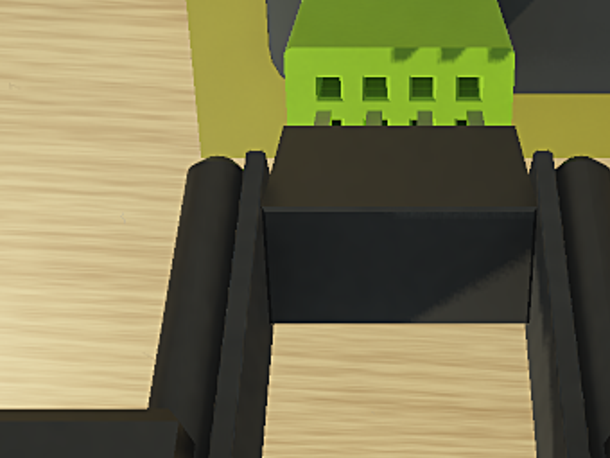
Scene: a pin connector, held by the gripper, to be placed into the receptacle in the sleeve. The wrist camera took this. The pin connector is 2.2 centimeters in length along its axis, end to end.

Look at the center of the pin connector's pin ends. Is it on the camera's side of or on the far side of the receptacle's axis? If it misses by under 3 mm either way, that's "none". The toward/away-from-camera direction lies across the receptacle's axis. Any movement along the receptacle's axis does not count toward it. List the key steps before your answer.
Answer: Leading end at [399, 139], receptacle at [399, 109]
Gap along the axis ≈ 6.9 mm
Pushed straight in, it lands at [399, 110]
Its miss has a component of 0.7 px away from the camera
Scale that way ≈ 8.23 px/mm
Offset = 0.7 / 8.23 = 0.1 mm
Final answer: none

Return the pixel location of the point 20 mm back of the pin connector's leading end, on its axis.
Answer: [399, 252]

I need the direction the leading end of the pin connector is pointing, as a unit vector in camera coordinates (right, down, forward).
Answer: [0.00, -0.38, 0.93]

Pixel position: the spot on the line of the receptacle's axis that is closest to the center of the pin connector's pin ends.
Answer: [399, 138]

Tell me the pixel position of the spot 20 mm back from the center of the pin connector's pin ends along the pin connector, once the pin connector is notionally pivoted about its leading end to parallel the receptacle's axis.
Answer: [399, 252]
